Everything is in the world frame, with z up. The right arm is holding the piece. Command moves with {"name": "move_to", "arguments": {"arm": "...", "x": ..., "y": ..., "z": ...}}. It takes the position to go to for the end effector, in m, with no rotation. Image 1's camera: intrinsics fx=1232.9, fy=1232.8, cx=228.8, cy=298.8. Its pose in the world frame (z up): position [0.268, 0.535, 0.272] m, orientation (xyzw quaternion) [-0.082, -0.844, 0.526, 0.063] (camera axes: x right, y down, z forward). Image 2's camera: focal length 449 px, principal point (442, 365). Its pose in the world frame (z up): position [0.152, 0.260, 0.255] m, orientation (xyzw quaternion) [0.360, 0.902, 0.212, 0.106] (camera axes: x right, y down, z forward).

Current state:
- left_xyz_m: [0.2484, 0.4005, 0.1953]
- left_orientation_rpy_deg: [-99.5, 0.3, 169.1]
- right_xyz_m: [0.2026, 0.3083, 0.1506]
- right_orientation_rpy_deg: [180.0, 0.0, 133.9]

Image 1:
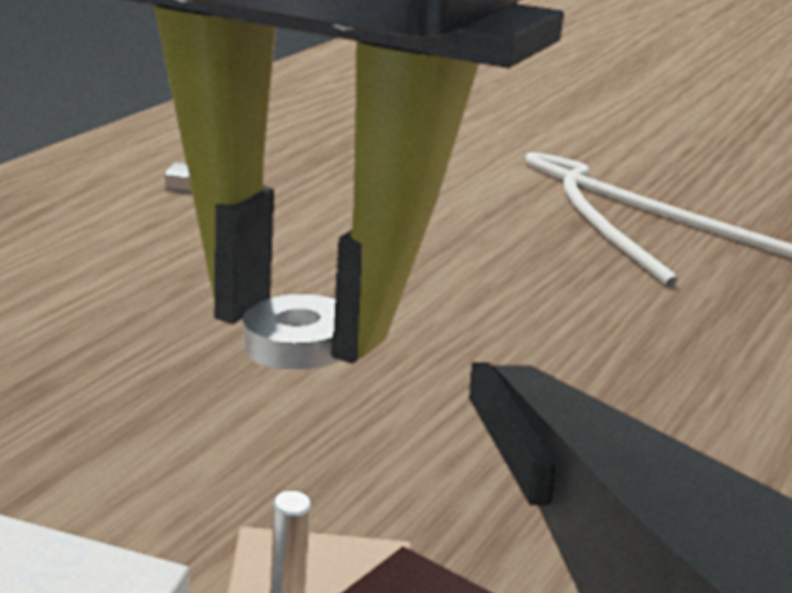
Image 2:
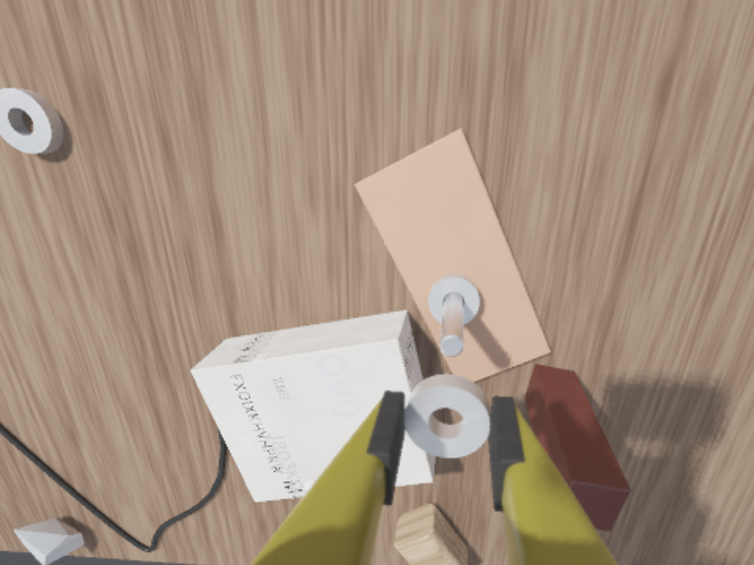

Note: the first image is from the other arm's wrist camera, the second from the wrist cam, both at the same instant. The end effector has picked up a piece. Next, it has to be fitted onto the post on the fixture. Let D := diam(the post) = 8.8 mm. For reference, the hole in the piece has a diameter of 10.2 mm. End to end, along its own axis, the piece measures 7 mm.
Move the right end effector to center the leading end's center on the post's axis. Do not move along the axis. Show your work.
Now at [0.2026, 0.3083, 0.1506]
Move by [-0.0005, -0.0005, 0.0000]
x: 0.2026 - 0.0005 = 0.2021
y: 0.3083 - 0.0005 = 0.3078
z: 0.1506 + 0.0000 = 0.1506
Answer: {"name": "move_to", "arguments": {"arm": "right", "x": 0.2021, "y": 0.3078, "z": 0.1506}}

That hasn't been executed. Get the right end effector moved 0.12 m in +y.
{"name": "move_to", "arguments": {"arm": "right", "x": 0.2026, "y": 0.4283, "z": 0.1506}}
